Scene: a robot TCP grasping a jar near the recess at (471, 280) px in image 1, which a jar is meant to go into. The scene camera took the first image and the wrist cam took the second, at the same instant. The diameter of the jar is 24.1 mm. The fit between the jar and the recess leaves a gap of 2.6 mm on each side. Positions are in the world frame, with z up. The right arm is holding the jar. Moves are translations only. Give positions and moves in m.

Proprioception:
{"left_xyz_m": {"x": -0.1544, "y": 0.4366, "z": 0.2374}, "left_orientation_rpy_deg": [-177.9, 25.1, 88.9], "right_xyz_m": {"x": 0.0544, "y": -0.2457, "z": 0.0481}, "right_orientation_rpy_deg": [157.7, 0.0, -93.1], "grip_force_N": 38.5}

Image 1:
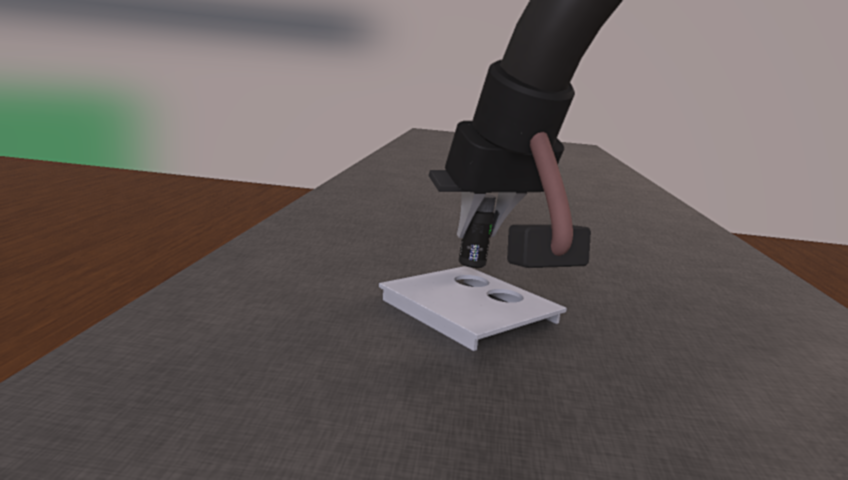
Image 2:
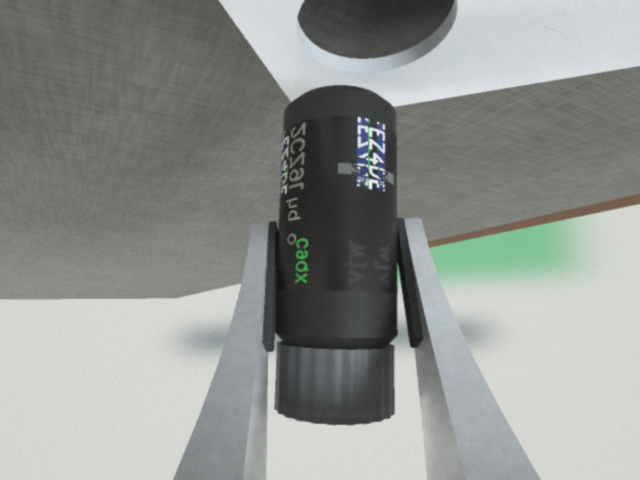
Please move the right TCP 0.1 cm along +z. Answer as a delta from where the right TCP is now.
{"x": 0.0000, "y": 0.0000, "z": 0.0010}
